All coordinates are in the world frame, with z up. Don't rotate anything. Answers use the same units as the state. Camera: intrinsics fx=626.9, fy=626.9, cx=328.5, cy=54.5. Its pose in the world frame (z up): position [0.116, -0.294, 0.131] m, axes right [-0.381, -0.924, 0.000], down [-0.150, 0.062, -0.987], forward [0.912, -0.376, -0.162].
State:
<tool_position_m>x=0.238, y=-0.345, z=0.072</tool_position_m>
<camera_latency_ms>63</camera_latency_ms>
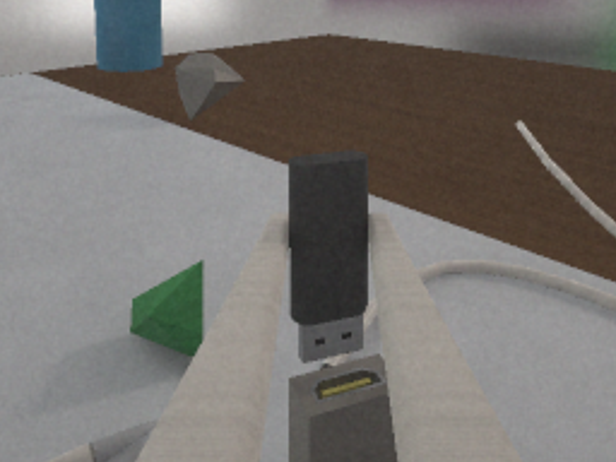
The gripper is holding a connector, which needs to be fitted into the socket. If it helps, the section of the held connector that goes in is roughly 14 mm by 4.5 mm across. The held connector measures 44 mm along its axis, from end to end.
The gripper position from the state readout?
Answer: x=0.238, y=-0.345, z=0.072
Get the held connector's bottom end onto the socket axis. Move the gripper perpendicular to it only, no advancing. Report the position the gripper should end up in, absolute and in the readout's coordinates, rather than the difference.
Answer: x=0.233, y=-0.347, z=0.072
